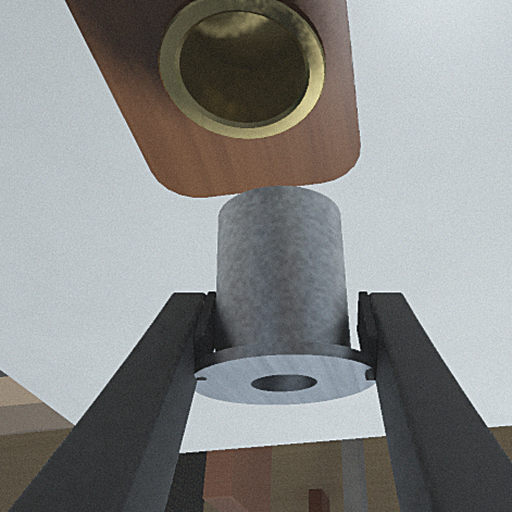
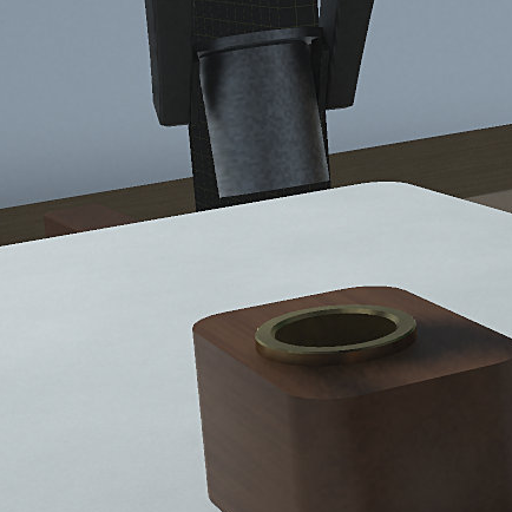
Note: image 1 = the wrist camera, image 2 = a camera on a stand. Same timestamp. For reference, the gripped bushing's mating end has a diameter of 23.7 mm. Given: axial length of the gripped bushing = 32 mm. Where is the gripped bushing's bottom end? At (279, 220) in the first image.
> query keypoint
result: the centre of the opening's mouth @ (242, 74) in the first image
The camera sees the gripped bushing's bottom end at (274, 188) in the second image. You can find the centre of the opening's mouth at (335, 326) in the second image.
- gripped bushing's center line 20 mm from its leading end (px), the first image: (282, 316)
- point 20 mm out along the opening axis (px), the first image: (236, 138)
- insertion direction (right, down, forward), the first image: [0.00, -0.80, 0.60]
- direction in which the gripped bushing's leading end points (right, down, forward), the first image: [-0.04, -0.90, 0.43]
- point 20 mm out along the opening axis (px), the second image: (329, 236)
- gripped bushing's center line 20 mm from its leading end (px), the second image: (259, 96)
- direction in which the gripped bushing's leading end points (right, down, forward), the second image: [0.15, 0.99, 0.06]
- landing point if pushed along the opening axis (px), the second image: (285, 317)
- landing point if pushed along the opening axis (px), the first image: (282, 124)

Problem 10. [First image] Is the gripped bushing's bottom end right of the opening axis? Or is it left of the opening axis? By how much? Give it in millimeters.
9 mm right

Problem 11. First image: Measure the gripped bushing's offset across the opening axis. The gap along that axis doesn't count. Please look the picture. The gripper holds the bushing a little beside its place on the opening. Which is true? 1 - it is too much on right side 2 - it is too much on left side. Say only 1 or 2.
1

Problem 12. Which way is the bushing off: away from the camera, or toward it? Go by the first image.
away

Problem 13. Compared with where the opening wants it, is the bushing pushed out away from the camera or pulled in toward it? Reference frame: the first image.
Pushed out

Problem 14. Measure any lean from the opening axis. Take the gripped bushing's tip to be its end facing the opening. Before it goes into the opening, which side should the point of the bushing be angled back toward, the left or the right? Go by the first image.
It should be angled back toward the right.

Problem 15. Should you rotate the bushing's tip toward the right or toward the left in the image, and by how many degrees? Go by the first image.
Toward the right, 3.3°

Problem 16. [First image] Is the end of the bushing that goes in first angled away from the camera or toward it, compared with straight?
toward

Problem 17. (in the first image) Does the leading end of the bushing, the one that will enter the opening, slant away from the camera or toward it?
toward

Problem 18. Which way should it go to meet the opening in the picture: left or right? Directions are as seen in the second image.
Right

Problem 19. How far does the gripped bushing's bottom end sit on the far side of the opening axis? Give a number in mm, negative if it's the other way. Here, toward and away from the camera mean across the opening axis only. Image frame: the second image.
11

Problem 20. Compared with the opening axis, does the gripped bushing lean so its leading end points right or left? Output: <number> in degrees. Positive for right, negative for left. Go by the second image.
4.8
